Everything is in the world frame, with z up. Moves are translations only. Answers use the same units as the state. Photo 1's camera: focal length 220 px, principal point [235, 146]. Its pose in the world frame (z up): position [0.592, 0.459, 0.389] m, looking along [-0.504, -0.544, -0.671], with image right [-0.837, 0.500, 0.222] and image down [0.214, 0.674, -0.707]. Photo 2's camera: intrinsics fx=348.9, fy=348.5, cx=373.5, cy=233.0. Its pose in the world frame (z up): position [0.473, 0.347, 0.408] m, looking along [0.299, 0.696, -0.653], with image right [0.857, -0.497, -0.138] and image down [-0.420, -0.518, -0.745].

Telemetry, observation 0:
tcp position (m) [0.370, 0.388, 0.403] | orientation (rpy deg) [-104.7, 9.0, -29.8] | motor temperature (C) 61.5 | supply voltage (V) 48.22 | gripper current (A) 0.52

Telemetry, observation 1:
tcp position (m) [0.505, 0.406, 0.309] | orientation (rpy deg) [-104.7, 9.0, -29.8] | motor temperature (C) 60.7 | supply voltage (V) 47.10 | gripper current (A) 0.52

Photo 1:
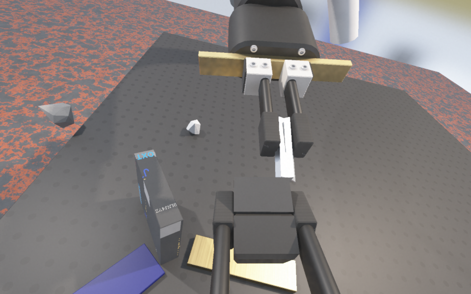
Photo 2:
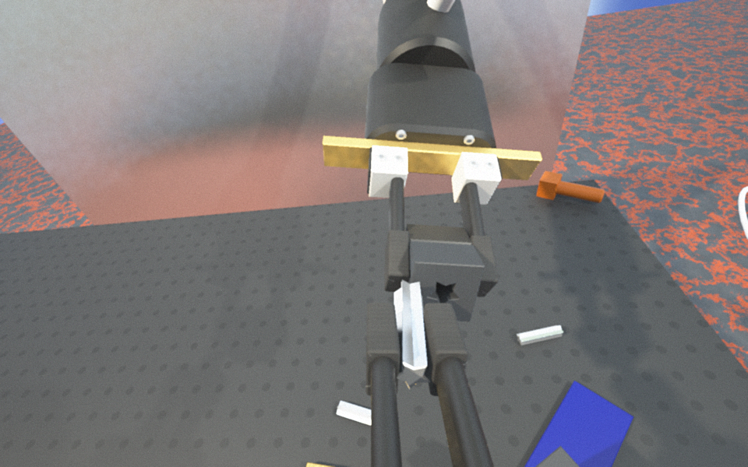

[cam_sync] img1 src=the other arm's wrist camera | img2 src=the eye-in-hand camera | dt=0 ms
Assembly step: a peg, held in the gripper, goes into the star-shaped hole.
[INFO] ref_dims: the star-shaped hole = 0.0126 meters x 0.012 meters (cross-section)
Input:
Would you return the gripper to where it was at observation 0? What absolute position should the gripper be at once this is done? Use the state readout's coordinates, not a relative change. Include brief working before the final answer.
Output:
Now at [0.505, 0.406, 0.309]
Move by [-0.135, -0.018, 0.094]
x: 0.505 - 0.135 = 0.370
y: 0.406 - 0.018 = 0.388
z: 0.309 + 0.094 = 0.403
So: [0.370, 0.388, 0.403]
